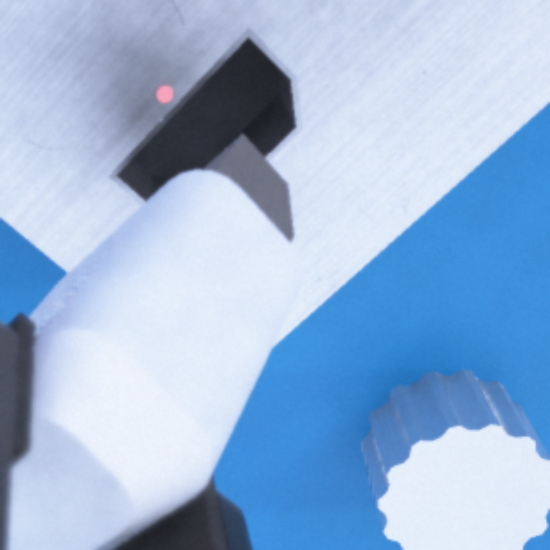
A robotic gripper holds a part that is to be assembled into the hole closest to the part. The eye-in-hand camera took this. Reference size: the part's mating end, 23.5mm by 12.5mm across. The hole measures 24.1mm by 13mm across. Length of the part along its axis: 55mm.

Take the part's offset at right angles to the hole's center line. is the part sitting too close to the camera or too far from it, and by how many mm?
too far from the camera, 2.3 mm
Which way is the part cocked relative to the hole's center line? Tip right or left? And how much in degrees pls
20.9° right
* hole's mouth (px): (215, 141)
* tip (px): (207, 237)
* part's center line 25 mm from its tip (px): (139, 338)
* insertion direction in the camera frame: [0.00, -0.56, 0.83]
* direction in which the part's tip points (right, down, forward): [0.36, -0.55, 0.75]
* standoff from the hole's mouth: 23.1 mm
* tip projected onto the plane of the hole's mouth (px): (189, 167)
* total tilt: 21.6°
